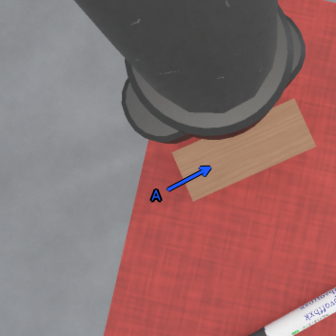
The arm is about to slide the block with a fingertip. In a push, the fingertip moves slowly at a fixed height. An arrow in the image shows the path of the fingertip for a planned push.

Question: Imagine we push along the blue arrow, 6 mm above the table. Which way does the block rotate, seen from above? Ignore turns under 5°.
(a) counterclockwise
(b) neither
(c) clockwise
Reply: b
